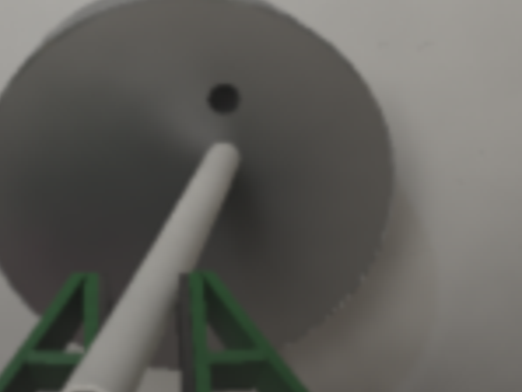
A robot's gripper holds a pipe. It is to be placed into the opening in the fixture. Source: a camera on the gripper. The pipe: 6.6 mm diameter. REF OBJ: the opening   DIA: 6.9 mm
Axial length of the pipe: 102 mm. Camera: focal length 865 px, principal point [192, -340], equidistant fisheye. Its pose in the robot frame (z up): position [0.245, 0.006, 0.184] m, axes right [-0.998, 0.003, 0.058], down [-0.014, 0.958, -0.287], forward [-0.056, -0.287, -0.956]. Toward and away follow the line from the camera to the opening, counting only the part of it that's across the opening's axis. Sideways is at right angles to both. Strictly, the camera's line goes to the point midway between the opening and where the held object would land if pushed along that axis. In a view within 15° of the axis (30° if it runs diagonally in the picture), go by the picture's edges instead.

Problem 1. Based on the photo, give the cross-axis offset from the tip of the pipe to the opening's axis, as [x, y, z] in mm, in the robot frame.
[-0.3, -12.8, 0.0]
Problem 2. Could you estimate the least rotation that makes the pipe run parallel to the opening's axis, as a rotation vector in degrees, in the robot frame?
[0, -12, 0]
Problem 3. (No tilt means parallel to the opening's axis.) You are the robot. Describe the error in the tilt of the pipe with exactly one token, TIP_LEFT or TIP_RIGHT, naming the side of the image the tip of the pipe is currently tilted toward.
TIP_RIGHT
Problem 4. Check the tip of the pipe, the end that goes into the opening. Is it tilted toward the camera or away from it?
Away from it
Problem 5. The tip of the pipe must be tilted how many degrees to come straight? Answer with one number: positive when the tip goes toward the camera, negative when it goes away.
+5°
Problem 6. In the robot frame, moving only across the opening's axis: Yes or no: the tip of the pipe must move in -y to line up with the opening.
yes
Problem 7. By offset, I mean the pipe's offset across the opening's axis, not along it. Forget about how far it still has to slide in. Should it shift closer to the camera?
Yes
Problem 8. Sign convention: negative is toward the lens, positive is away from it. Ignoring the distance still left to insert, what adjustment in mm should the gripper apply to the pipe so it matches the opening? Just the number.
-12
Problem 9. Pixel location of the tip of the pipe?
[223, 157]
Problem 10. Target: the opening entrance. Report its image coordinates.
[224, 99]
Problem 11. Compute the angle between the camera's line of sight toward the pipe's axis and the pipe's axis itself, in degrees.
17
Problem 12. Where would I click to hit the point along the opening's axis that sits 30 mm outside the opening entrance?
[240, 134]
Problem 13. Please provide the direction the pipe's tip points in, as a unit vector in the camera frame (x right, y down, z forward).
[0.16, 0.29, 0.94]
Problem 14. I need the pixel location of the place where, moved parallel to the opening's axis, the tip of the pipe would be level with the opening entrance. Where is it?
[222, 156]
